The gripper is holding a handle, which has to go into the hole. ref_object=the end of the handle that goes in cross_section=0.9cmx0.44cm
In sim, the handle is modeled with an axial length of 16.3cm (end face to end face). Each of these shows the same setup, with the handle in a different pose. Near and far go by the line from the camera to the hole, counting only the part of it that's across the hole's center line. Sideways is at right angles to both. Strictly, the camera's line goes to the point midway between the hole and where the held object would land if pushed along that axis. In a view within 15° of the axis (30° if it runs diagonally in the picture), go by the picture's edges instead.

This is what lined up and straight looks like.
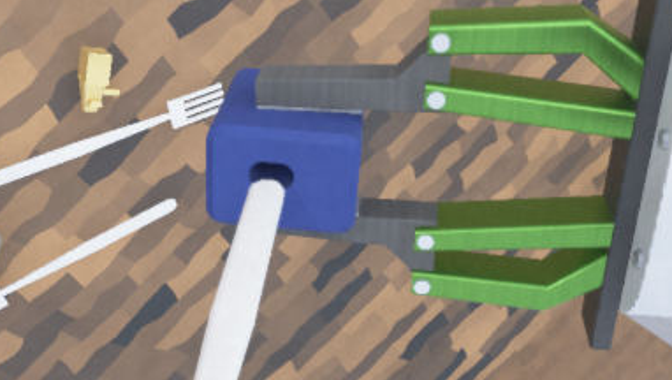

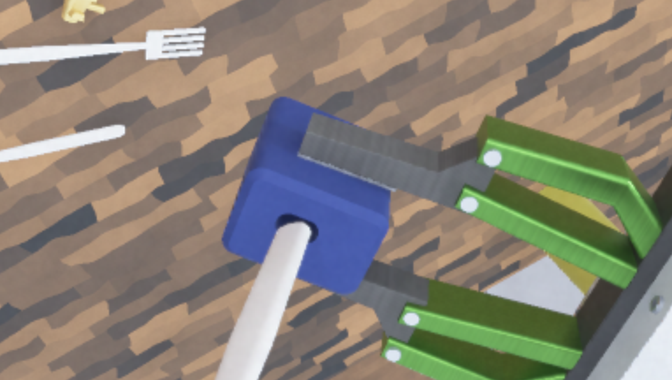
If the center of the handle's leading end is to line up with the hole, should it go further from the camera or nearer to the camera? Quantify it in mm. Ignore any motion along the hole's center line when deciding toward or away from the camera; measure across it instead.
further, 3.1 mm

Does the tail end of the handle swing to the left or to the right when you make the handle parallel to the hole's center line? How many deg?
right, 3°

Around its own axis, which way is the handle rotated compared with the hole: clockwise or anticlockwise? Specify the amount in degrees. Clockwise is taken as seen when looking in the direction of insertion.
anticlockwise, 35°

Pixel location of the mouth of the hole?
(296, 228)

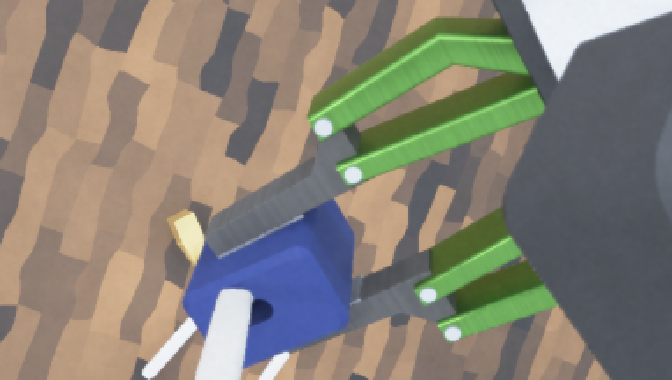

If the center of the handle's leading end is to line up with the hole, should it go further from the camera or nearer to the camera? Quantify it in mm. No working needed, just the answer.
further, 5.5 mm

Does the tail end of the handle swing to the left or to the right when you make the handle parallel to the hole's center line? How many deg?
left, 1°

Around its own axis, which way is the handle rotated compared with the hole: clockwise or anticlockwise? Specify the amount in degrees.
clockwise, 32°

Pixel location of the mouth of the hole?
(252, 313)

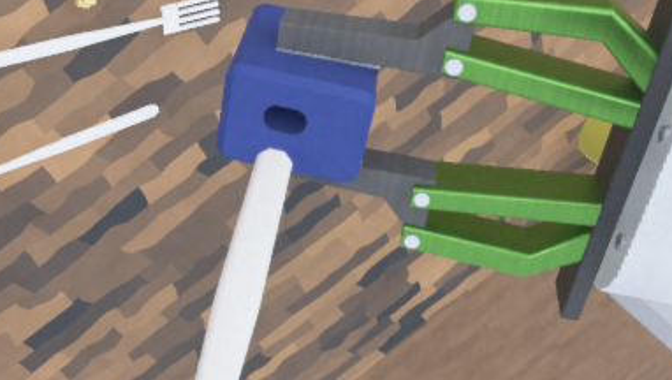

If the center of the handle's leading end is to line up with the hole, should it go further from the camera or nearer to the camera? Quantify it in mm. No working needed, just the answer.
nearer, 0.4 mm

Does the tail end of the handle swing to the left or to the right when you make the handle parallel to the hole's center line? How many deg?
0°

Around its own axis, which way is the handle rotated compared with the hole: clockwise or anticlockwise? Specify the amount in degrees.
0°

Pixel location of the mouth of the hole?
(284, 120)

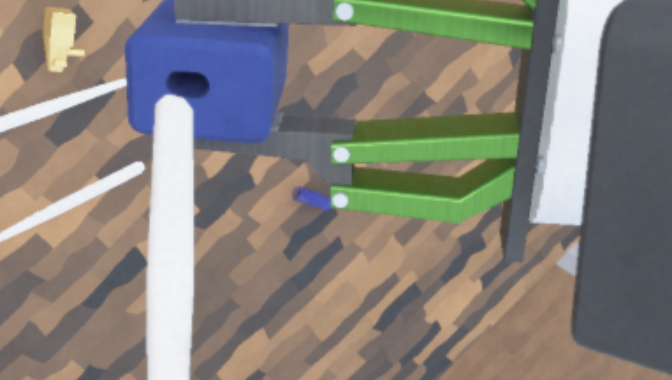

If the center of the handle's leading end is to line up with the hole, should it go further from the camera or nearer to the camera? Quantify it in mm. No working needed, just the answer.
further, 6.9 mm

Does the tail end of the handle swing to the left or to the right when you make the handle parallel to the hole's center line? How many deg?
left, 16°

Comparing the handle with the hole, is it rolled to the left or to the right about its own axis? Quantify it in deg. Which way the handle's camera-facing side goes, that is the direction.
right, 18°

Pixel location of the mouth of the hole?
(187, 84)

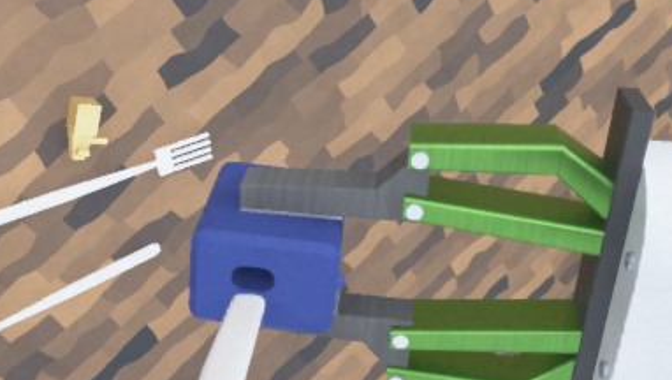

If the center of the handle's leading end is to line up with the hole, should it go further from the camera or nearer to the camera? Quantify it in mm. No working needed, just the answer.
nearer, 4.3 mm

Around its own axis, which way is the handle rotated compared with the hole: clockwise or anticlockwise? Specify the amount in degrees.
anticlockwise, 2°

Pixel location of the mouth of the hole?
(252, 279)

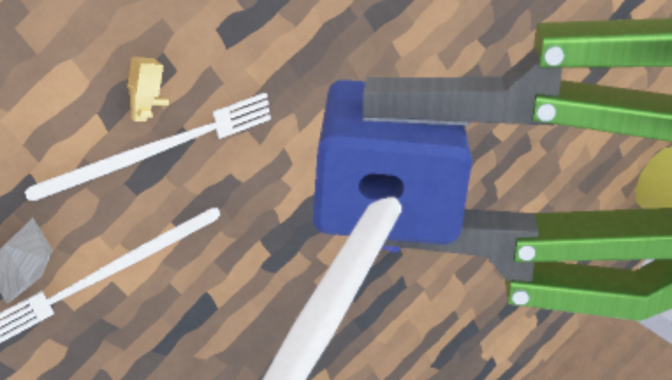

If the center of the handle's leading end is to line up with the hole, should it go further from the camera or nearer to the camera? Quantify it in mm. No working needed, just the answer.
further, 0.5 mm

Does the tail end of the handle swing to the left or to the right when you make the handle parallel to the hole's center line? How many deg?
right, 14°

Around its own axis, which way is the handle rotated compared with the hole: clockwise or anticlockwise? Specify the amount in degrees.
anticlockwise, 24°

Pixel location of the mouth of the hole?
(381, 187)

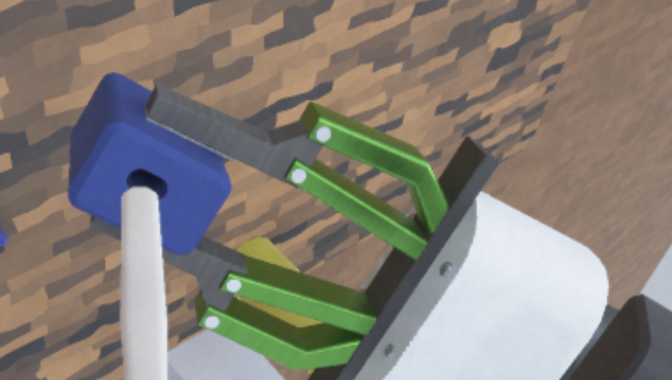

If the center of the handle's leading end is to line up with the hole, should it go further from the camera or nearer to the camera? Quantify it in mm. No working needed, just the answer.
further, 7.9 mm

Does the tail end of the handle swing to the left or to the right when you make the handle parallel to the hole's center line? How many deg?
right, 2°

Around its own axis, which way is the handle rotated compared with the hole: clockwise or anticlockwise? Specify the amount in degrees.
anticlockwise, 31°

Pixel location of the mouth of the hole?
(147, 184)
